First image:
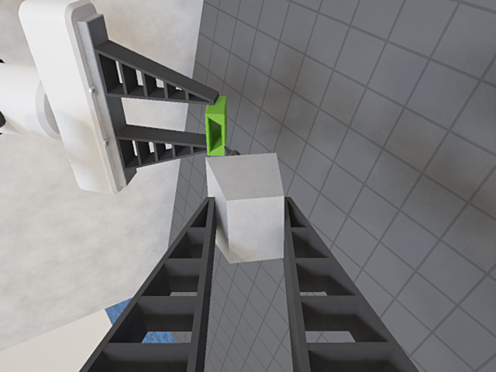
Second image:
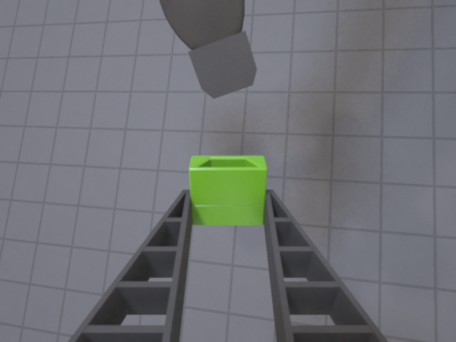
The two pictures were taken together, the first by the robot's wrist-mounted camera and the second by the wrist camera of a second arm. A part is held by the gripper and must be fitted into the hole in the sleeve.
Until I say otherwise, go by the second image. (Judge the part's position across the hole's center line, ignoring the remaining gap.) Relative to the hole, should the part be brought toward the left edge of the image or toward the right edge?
It should be brought toward the left edge.
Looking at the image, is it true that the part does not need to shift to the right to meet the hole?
Yes
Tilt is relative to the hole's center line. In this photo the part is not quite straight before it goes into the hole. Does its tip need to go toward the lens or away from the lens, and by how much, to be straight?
Away from the lens, 9°
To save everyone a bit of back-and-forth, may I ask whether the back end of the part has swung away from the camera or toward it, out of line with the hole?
Away
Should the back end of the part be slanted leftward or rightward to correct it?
It should be slanted rightward.
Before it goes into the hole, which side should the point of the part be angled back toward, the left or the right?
It should be angled back toward the left.
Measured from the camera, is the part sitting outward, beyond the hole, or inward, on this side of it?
Outward
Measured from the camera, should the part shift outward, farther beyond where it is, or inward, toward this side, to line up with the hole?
Inward
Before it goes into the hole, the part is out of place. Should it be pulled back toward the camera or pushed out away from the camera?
Pulled back
